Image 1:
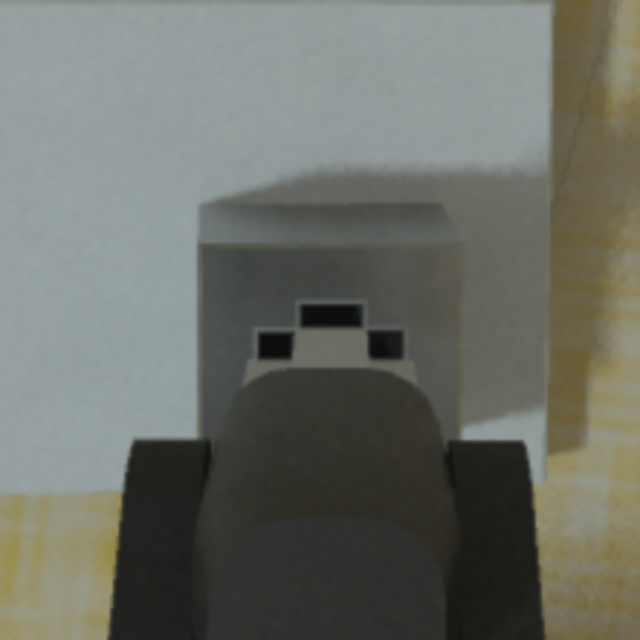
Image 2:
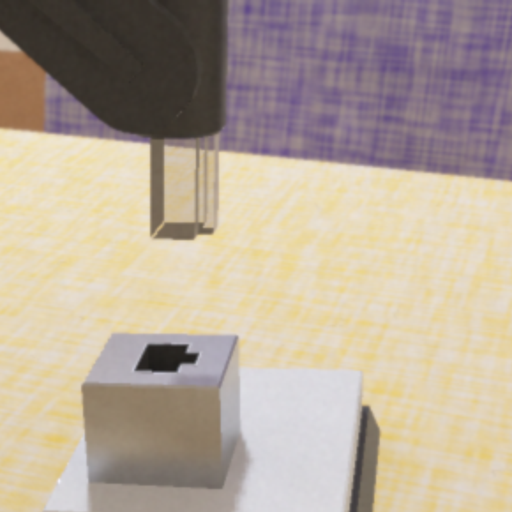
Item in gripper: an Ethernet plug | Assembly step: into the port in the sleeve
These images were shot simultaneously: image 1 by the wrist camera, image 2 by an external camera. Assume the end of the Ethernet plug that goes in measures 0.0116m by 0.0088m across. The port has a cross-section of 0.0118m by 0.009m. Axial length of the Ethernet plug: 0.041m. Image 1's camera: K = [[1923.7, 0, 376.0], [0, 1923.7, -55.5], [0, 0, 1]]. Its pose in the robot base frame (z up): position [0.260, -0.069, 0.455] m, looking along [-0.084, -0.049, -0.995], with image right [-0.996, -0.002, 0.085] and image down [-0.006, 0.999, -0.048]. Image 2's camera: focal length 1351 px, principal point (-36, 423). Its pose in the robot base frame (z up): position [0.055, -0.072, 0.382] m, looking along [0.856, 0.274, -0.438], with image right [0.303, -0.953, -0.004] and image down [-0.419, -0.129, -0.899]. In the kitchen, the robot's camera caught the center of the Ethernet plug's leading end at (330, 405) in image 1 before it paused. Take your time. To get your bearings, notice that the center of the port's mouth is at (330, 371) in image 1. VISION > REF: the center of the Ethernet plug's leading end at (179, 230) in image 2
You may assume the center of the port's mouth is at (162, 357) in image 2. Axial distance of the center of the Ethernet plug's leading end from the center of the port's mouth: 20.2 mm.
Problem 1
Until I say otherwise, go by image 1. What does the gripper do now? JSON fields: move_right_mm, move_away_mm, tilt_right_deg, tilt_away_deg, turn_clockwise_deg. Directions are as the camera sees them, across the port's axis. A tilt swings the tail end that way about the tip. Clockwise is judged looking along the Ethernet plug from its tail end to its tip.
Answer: {"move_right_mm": 0.6, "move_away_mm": 3.4, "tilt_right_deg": 3, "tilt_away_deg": 2, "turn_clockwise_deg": 0}
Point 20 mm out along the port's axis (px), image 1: (347, 449)
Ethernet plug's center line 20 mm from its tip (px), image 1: (328, 494)
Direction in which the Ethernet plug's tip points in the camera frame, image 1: [-0.02, -0.03, 1.00]
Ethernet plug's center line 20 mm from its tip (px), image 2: (179, 96)
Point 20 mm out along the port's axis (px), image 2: (156, 235)
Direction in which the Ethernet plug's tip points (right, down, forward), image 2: [0.06, 0.93, 0.36]
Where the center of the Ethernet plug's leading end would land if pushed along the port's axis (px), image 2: (183, 355)
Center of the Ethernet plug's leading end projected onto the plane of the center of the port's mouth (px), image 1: (315, 332)
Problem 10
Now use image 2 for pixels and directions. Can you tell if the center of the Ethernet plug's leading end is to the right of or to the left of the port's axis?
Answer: Right
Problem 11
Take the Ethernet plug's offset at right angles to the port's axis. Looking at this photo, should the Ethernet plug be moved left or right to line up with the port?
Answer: It should be moved left.
